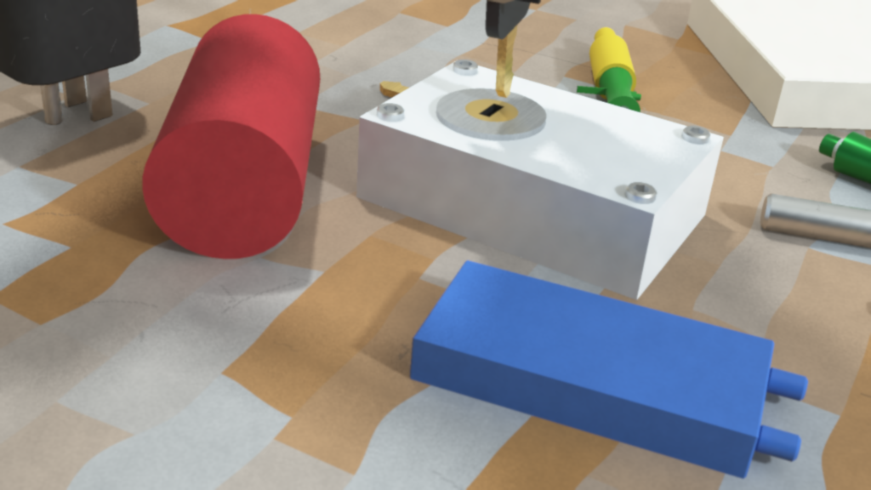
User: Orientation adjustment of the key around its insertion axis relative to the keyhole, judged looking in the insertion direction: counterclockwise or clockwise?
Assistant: clockwise

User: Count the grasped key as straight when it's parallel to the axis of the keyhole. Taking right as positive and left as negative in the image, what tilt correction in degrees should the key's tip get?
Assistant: -2.7°

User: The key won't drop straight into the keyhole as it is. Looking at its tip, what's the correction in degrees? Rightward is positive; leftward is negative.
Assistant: -2.7°

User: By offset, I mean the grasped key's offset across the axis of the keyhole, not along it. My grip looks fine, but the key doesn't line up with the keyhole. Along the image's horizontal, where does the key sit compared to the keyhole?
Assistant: To the right of it.

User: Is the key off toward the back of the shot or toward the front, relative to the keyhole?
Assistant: Toward the back

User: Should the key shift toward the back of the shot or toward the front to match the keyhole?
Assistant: Toward the front

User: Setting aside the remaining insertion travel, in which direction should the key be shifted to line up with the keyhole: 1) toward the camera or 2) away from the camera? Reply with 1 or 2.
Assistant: 1

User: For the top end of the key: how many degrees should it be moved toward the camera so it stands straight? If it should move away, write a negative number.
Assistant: -2.9°
